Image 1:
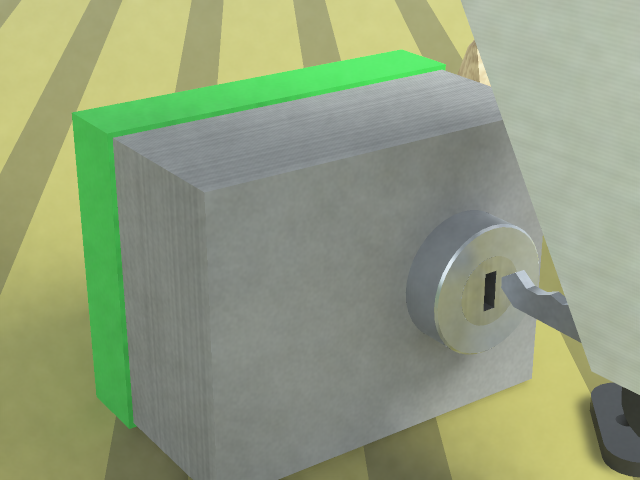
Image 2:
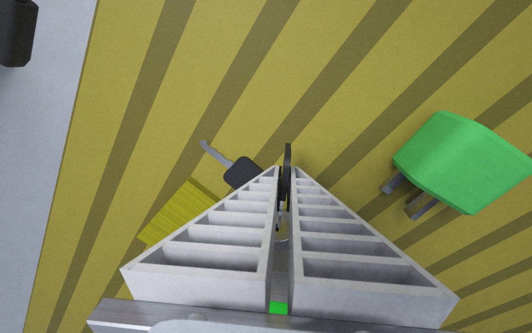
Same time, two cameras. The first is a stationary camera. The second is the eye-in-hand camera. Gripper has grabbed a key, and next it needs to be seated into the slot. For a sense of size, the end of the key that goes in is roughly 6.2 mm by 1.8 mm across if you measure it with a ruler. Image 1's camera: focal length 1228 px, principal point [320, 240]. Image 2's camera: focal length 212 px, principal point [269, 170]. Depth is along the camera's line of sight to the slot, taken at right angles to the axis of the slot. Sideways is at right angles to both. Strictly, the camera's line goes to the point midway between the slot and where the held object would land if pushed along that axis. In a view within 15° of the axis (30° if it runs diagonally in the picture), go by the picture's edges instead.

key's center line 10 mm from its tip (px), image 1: [550, 304]
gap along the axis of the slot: 4.4 mm
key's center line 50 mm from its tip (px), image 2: [287, 152]
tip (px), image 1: [505, 281]
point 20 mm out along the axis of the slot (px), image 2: [279, 202]
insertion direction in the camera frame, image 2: [-0.07, 0.88, 0.48]
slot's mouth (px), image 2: [276, 227]
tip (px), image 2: [278, 226]
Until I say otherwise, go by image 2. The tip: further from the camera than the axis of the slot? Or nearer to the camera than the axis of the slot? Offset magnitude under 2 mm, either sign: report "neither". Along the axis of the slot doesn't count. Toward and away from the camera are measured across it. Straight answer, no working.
nearer
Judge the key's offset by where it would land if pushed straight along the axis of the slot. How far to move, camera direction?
3.8 mm away from the camera.
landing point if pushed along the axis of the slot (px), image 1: [486, 271]
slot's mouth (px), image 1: [489, 291]
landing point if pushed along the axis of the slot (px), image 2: [277, 232]
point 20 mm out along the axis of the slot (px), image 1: [579, 338]
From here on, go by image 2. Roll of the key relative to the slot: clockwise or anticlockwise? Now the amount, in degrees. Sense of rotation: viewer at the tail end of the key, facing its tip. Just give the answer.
anticlockwise, 1°
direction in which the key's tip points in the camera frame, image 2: [-0.07, 0.88, 0.48]
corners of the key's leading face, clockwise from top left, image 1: [501, 277], [510, 274], [509, 284], [501, 287]
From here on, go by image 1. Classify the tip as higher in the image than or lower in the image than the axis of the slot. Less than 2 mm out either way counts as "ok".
higher
